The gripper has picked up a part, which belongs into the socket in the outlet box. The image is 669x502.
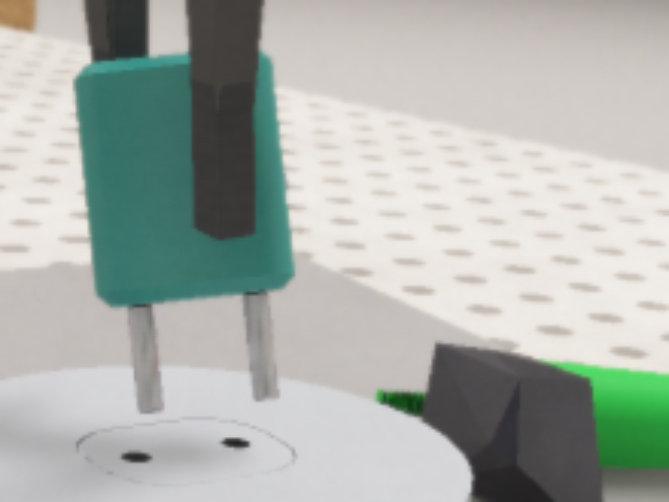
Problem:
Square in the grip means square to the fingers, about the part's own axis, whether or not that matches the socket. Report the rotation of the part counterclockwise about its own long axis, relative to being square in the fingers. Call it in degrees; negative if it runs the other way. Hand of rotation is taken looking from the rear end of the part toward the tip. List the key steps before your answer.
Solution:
Across its tip, its midline runs from [138, 414] to [279, 399]
Square in the fingers, that would run from [147, 413] to [268, 400]
So it's rolled about 32° clockwise
Answer: -32
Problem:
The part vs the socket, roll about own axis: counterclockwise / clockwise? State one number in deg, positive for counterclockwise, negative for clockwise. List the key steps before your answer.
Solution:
Across its tip, its midline runs from [138, 414] to [279, 399]
Matched to the socket, that would run from [147, 413] to [268, 400]
So it's rolled about 32° clockwise
Answer: -32
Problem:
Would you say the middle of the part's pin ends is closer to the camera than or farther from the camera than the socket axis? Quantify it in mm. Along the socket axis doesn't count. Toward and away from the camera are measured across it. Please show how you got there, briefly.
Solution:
Tip at [209, 406], socket at [186, 450]
Gap along the axis ≈ 7.0 mm
Pushed straight in, it lands at [206, 447]
Its miss has a component of 4.1 px farther from the camera
Scale that way ≈ 2.03 px/mm
Offset = 4.1 / 2.03 = 2.0 mm
Answer: Farther, 2.0 mm
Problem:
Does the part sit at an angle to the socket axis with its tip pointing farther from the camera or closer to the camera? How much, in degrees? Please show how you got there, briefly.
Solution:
If it were straight, the part would be seen about 72° from end-on
It's seen about 90° from end-on
Its rear end leans 90 - 72 = 18° farther from the camera, so its tip points closer to the camera
Answer: Closer, 18°
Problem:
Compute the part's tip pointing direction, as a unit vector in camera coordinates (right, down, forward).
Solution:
[0.11, 0.99, -0.02]
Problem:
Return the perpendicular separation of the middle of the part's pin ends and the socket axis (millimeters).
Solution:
3.7 mm
